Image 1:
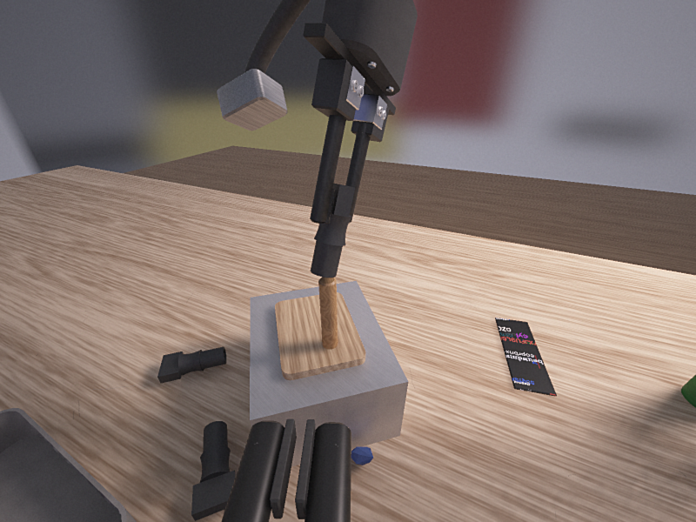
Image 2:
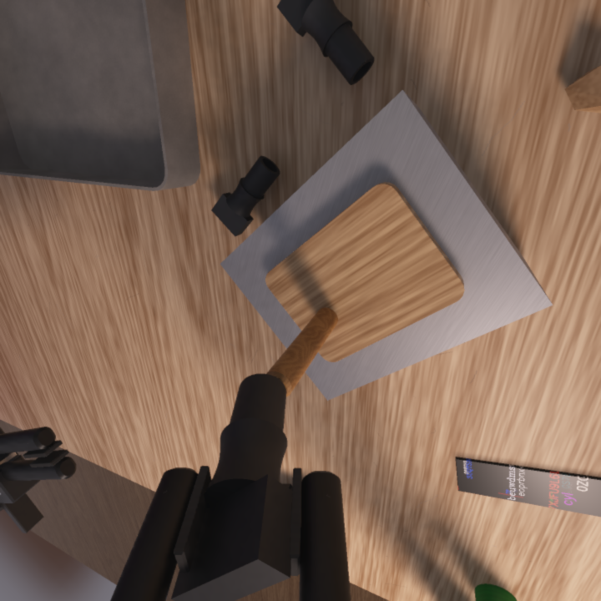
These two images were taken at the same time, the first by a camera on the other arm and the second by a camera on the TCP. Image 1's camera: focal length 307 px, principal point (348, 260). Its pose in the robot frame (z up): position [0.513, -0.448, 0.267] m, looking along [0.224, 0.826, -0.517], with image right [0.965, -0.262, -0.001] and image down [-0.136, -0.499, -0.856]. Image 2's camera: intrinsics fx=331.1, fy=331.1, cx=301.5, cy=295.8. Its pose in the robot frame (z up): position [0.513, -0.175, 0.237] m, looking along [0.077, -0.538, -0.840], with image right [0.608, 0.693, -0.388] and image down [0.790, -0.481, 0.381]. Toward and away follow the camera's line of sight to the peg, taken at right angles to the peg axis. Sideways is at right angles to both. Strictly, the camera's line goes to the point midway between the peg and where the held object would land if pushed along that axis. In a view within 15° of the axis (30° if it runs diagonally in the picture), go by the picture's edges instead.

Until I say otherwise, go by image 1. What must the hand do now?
Tilt the grasped part's back end 14° left and 17° closer to the camera, pivoting on its leading end. Shift the grasped part 2.6 mm right and 1.3 mm farther from the camera. Then push it straight on.
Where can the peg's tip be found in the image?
(327, 279)
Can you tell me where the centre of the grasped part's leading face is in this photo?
(323, 273)
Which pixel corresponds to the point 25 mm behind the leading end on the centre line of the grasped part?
(330, 238)
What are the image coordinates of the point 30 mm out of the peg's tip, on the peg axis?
(325, 241)
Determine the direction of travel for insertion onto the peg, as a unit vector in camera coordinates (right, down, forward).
[0.00, 0.86, 0.52]
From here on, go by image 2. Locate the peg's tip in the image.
(276, 386)
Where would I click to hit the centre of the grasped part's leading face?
(262, 391)
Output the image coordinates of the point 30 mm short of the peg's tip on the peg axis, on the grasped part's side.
(234, 443)
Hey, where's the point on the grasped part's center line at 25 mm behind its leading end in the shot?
(252, 447)
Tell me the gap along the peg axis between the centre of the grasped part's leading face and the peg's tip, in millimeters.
6.2
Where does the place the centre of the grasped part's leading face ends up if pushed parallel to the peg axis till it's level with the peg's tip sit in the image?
(270, 381)
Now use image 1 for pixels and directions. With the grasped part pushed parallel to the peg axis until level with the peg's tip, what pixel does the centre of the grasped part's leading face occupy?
(323, 280)
